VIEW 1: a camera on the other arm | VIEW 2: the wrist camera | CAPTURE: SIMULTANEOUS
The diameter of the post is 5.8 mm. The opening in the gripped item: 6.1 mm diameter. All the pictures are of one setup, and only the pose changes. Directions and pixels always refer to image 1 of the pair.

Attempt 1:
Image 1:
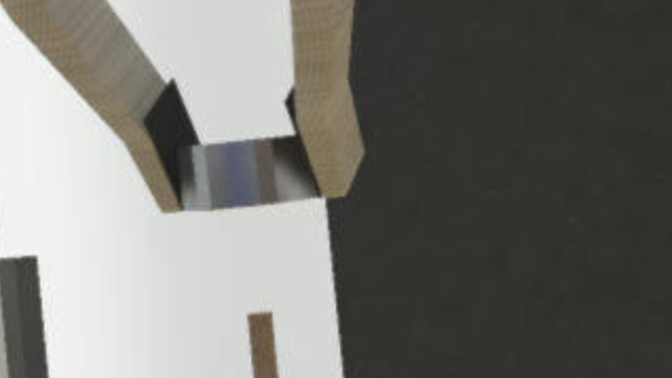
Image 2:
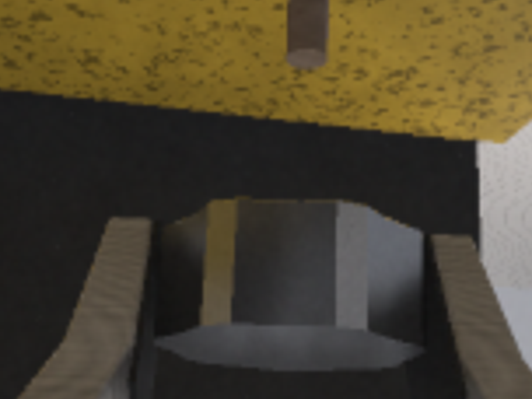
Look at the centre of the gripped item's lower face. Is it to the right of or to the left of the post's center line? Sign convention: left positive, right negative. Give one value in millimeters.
-2.3
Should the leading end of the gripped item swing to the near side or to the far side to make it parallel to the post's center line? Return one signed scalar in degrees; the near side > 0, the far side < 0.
+2
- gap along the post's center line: 25.4 mm

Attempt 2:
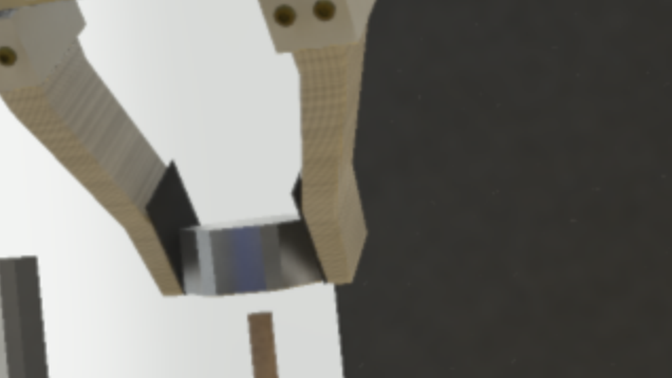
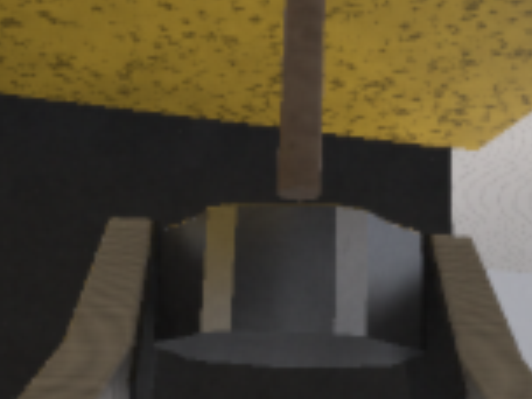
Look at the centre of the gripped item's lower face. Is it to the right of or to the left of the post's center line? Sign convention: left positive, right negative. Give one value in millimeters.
-1.0
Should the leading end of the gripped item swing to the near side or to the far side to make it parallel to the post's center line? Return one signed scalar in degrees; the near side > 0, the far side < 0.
+2
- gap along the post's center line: 6.4 mm

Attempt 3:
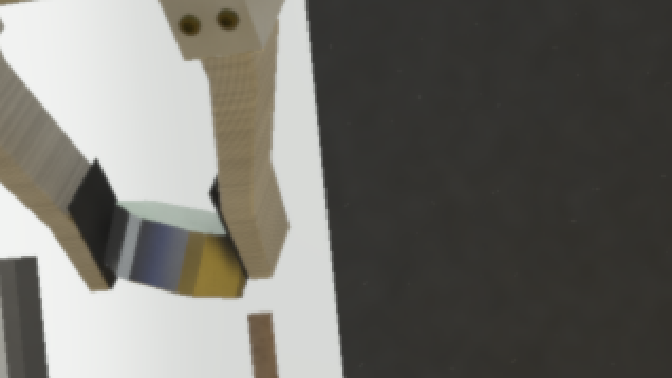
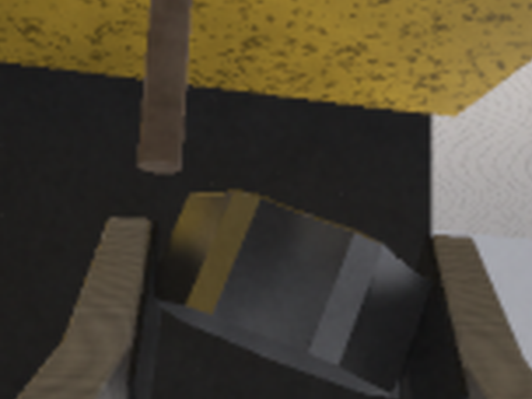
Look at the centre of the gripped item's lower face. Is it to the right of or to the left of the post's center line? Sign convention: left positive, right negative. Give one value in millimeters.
+18.4
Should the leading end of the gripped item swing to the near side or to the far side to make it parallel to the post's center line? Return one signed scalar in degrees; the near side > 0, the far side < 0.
+8
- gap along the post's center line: 9.5 mm

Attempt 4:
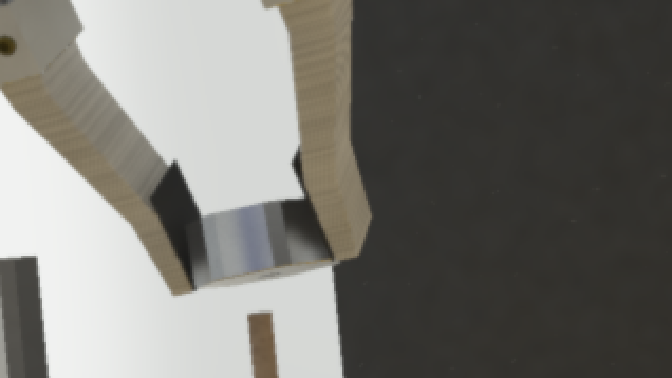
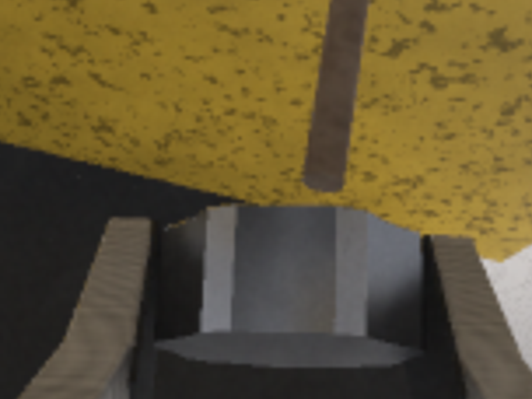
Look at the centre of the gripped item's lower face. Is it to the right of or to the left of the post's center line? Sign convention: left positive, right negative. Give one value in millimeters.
-3.4
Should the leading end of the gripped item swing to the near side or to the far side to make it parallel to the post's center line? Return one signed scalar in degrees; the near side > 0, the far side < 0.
-8
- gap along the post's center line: 8.5 mm

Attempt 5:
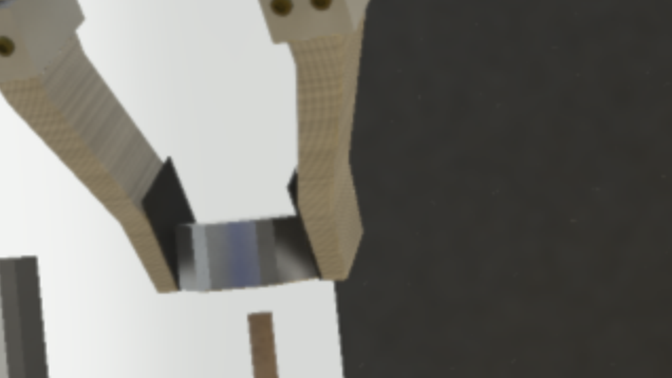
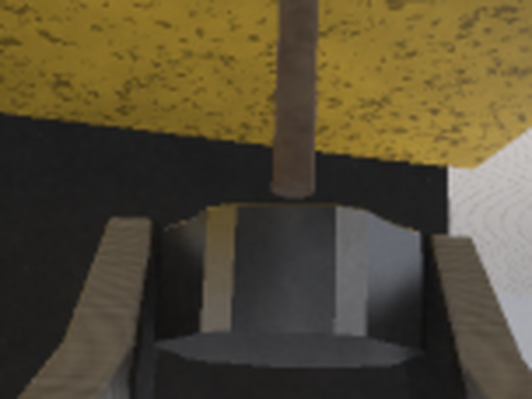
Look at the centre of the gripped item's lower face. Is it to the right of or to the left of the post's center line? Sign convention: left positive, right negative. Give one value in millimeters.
0.0
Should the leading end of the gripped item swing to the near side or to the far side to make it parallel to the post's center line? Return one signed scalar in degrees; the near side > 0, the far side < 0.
0
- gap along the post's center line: 7.2 mm

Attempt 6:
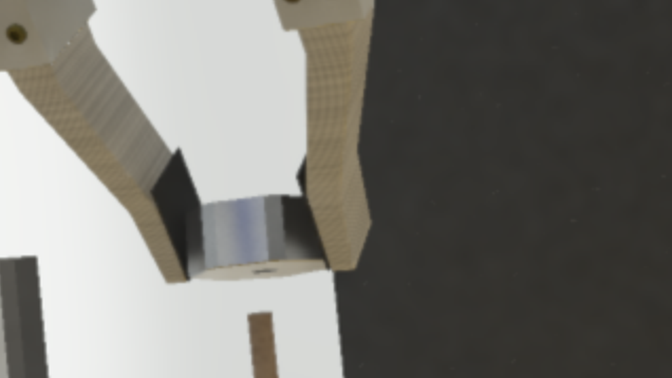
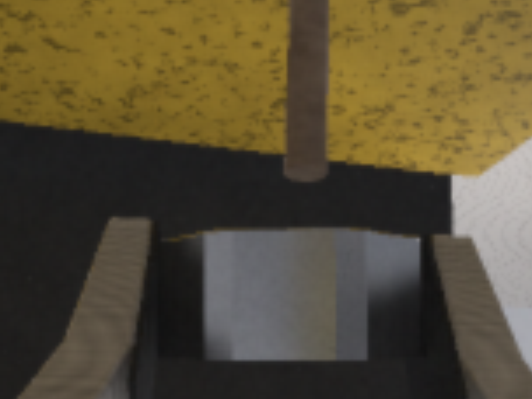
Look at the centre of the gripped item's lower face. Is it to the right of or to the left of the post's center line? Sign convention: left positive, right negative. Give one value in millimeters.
-2.1
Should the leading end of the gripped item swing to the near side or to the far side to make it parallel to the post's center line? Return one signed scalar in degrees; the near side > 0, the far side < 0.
-10
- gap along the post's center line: 9.5 mm
